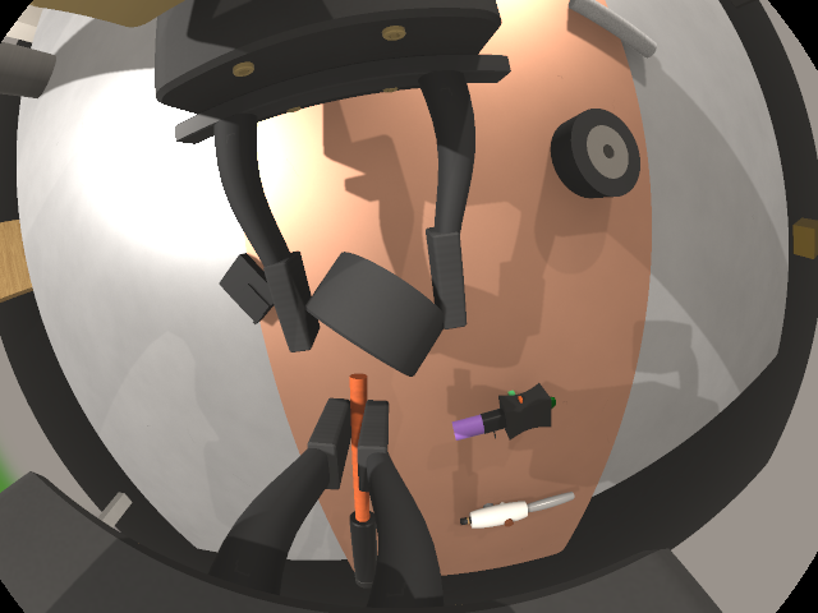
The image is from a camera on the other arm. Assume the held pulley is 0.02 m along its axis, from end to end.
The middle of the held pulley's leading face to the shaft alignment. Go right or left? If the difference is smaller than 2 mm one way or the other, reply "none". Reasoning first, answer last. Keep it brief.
Leading end at (358, 343), shaft at (358, 376)
Gap along the axis ≈ 11.5 mm
Pushed straight on, it lands at (358, 377)
Its miss has a component of 0.5 px left
Scale that way ≈ 3.05 px/mm
Offset = 0.5 / 3.05 = 0.2 mm
Answer: none
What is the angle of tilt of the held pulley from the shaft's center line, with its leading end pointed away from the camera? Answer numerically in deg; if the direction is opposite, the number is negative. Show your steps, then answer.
If it were straight, the held pulley would be seen about 77° from end-on
It's seen about 88° from end-on
Its rear end leans 88 - 77 = 11° away from the camera, so its leading end points toward the camera
Answer: -11
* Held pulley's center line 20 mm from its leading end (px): (392, 290)
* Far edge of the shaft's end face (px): (358, 373)
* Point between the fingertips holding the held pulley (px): (376, 329)
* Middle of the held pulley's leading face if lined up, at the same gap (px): (358, 342)
